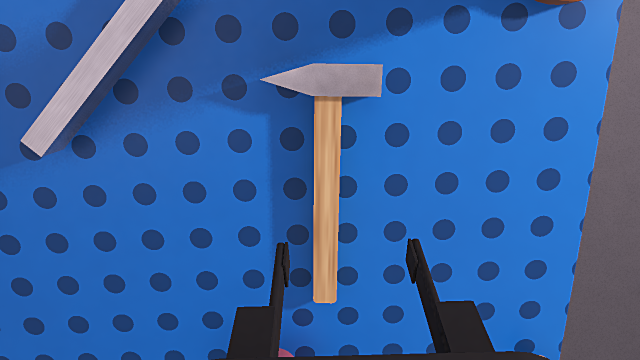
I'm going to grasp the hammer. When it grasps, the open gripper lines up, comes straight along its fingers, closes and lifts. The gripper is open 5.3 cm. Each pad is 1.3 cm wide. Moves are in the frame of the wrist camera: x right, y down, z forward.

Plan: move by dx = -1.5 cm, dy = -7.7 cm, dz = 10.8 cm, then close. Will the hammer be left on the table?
Yes
